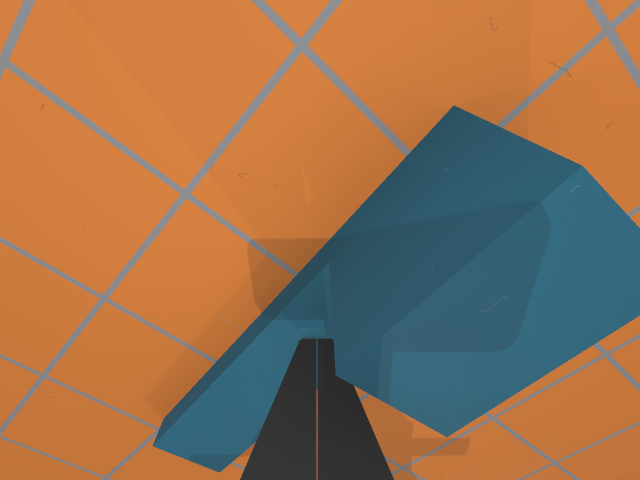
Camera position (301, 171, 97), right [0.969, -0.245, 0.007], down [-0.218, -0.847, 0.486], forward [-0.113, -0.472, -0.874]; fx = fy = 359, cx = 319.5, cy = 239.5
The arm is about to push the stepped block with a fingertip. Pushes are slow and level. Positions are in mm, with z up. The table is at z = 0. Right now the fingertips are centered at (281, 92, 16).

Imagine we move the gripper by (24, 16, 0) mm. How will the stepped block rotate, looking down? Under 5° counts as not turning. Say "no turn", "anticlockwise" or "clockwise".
no turn
